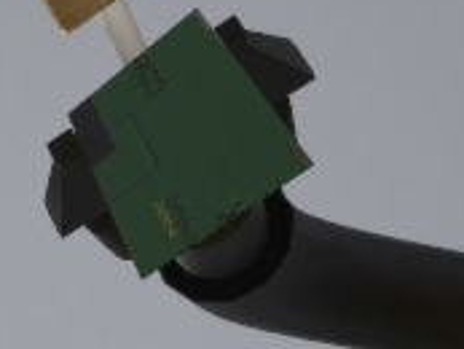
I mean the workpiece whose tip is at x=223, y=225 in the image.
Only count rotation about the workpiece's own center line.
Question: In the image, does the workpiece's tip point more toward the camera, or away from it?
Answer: Toward
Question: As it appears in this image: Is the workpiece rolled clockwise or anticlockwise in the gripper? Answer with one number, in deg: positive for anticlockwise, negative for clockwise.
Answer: 6
